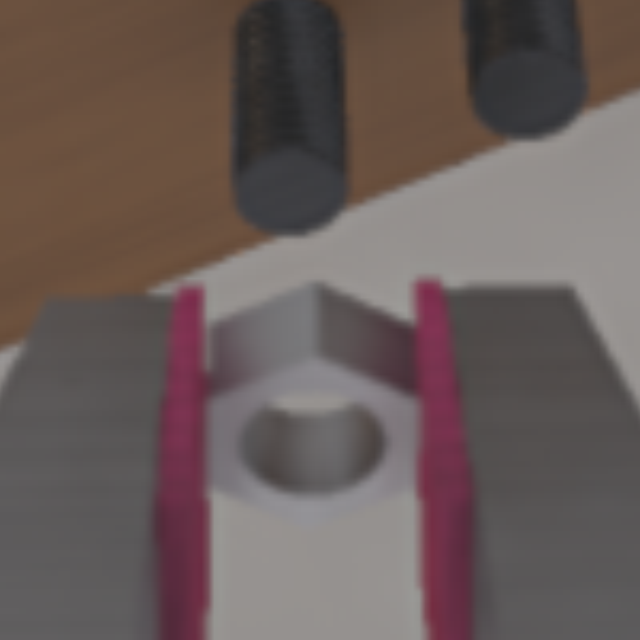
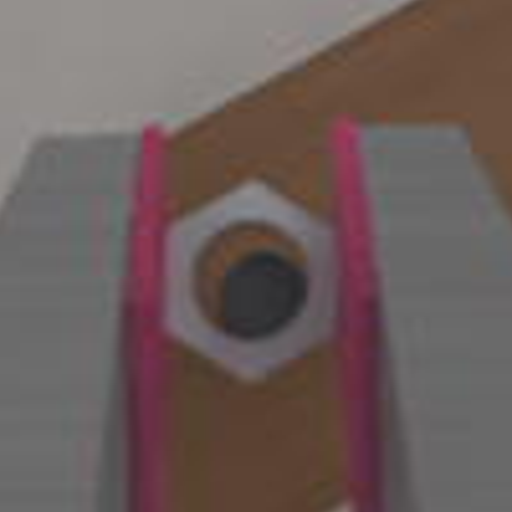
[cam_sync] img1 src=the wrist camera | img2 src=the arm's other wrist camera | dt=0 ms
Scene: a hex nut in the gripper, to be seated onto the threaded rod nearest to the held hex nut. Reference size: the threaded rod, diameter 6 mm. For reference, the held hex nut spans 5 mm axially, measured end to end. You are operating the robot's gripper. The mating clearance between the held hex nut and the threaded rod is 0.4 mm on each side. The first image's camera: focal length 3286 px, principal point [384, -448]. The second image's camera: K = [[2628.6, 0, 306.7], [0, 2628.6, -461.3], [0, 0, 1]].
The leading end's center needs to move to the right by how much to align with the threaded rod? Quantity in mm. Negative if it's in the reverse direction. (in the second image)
1
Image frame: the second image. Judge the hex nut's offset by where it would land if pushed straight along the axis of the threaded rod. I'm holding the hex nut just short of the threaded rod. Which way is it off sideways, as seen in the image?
Left.
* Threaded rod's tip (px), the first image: [290, 196]
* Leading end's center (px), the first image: [310, 362]
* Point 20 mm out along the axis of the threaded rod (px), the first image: [295, 509]
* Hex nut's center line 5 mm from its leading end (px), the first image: [312, 443]
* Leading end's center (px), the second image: [250, 284]
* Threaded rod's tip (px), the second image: [264, 298]
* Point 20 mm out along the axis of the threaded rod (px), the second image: [265, 282]
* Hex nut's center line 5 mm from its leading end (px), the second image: [250, 280]
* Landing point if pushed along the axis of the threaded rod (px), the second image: [250, 293]
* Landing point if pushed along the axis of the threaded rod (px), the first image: [307, 201]
